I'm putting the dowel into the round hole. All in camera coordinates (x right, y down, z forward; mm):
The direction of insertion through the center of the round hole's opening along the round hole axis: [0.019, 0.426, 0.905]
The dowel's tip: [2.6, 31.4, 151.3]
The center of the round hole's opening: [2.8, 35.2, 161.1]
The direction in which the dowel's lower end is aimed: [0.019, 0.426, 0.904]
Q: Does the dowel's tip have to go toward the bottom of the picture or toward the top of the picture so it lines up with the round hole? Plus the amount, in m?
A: 0.0007 m up

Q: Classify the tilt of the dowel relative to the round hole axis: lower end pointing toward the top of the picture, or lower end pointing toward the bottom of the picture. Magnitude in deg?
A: 0°

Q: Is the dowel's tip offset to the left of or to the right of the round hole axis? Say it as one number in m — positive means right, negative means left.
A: 0.0000

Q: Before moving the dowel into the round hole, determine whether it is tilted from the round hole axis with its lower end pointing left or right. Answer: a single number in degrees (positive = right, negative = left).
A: 0
